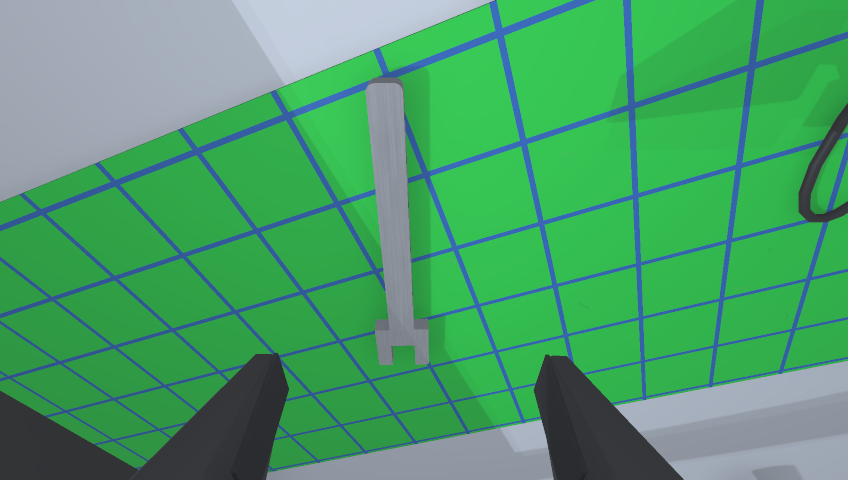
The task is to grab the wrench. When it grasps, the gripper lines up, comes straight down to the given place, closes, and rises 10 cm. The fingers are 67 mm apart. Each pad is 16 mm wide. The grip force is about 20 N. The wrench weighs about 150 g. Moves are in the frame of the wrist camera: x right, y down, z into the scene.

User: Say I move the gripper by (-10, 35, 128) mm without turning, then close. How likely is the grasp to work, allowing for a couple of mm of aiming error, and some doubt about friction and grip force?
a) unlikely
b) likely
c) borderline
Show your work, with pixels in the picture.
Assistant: Open fingertips: (345, 356) and (458, 357)
Their height above the table: 5 mm
Way in: clear.
The fingers overlap it by 3 mm from their tips.
Width at the pads: 29 mm
Once gripped, the pads press on it head-on.
Weight: about 150 g
Center of mass: (397, 266), 68 mm horizontally from the middle of where it's gripped
The pads can hold that.
Answer: b

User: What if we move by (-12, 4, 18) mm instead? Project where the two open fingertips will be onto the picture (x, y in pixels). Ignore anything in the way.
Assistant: (266, 366) and (483, 367)

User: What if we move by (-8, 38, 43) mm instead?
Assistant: (304, 433) and (484, 434)

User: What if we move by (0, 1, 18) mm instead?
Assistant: (305, 354) and (521, 356)

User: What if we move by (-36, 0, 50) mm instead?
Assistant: (239, 327) and (411, 329)

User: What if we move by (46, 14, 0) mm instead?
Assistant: (462, 425) and (713, 426)

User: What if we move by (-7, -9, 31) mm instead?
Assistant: (296, 314) and (491, 316)

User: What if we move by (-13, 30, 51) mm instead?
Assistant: (297, 404) and (467, 404)

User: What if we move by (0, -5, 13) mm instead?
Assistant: (299, 341) and (526, 343)
